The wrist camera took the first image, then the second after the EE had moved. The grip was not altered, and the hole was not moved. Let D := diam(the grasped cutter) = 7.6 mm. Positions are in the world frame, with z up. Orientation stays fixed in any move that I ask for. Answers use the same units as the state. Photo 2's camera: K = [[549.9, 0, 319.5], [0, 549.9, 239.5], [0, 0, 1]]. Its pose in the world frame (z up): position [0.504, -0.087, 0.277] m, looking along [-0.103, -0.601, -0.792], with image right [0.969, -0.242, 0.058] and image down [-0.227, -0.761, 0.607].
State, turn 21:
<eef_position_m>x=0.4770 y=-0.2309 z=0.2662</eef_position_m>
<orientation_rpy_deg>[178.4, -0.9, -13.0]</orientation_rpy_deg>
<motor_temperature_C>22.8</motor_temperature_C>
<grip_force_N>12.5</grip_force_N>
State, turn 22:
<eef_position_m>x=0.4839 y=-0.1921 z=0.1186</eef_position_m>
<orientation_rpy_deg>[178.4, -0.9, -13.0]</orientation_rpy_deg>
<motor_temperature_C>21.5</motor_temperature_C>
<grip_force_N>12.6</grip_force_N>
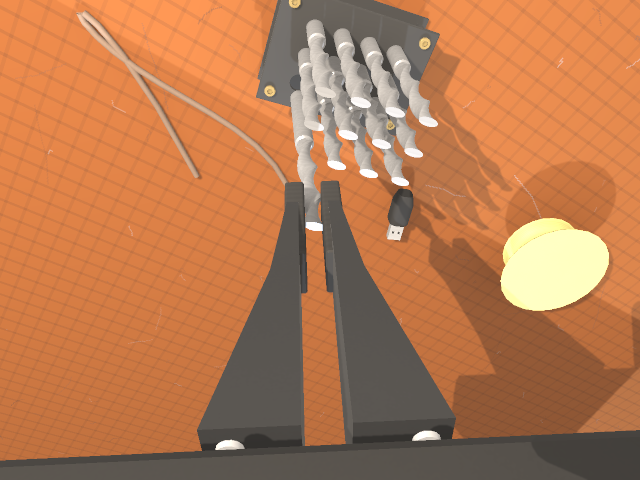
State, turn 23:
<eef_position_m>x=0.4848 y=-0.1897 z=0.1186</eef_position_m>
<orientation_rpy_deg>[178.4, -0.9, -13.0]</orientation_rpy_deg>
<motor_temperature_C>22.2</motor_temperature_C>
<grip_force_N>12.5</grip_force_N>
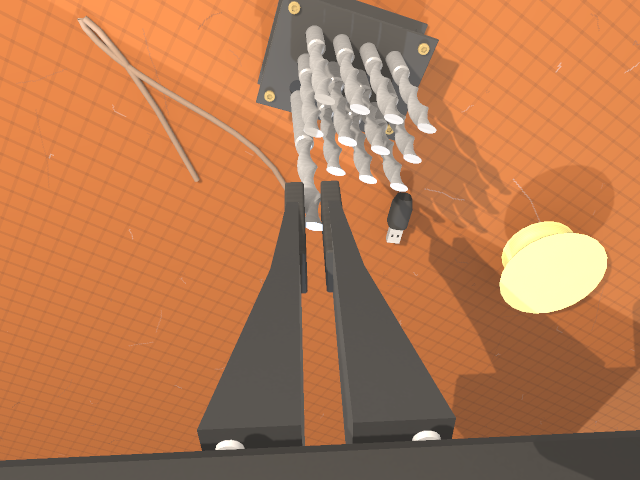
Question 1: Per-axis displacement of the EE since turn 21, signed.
x=0.0078 y=0.0412 z=-0.1476

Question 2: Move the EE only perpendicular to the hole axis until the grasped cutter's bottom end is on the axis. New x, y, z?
x=0.4848 y=-0.1897 z=0.1186

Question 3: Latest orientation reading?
[178.4, -0.9, -13.0]

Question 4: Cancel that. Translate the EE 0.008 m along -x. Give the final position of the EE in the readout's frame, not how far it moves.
x=0.4768 y=-0.1897 z=0.1186
